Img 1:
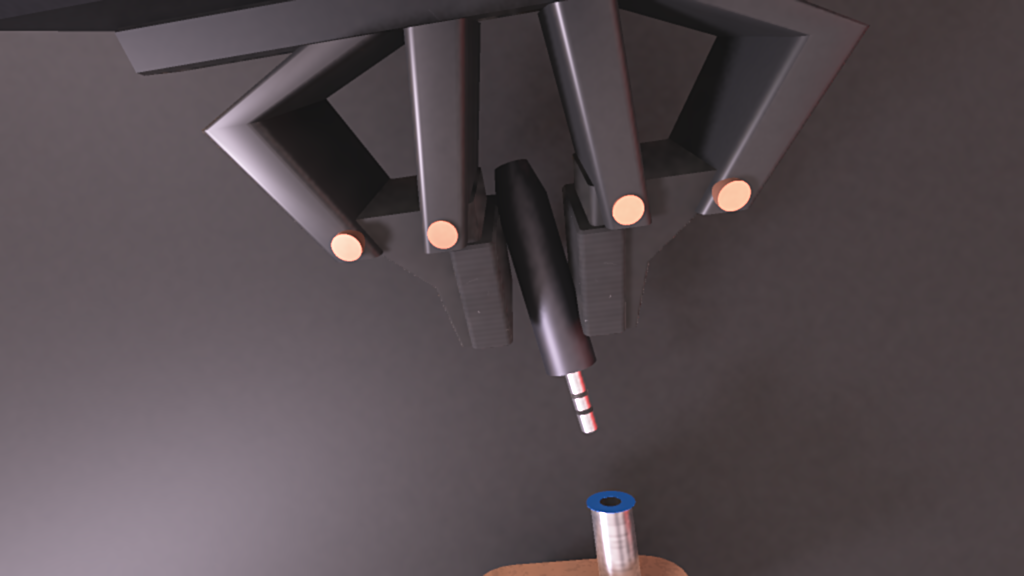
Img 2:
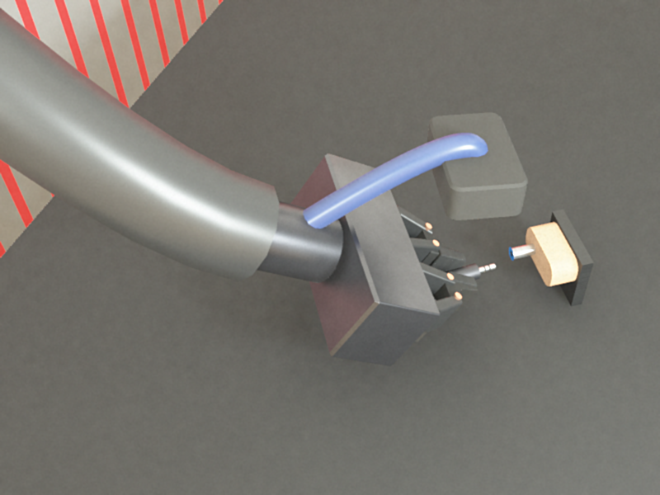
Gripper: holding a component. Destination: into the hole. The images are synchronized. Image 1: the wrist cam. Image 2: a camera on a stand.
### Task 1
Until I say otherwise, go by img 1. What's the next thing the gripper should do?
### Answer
Swing the component's rear end 9 deg right and 9 deg farther from the camera, pivoting on its tip. Shift the component 2 mm right and 7 mm closer to the camera. Then guide it straight in.
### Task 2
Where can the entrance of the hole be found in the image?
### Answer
x=610, y=501
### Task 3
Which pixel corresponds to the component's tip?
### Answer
x=590, y=430
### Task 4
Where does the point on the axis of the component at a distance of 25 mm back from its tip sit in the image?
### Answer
x=555, y=314
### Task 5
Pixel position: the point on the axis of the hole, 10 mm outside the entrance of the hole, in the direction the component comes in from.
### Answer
x=603, y=447
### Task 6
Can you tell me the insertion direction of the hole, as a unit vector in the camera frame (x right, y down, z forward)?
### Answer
[0.12, 0.99, -0.06]
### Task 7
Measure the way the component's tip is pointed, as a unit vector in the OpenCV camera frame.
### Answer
[0.29, 0.95, 0.06]
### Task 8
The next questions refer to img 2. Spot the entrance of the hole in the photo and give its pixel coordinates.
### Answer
x=511, y=253
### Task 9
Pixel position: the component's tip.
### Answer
x=494, y=265
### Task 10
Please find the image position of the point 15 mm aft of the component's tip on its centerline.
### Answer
x=474, y=271
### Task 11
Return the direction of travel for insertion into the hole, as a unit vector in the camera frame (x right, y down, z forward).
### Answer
[0.97, -0.21, 0.12]
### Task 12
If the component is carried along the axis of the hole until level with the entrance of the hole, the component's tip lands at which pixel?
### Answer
x=511, y=262
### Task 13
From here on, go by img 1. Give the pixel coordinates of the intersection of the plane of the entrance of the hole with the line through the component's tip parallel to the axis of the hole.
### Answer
x=597, y=486
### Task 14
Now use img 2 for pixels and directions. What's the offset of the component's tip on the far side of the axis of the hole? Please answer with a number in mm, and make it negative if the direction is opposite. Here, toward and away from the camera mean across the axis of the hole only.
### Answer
5
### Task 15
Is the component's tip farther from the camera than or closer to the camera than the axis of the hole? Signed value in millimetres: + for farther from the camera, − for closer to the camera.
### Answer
5
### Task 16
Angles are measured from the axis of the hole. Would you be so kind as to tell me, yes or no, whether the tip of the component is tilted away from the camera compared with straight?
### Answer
Yes
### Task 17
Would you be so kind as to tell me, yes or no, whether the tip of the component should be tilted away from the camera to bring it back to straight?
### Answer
No
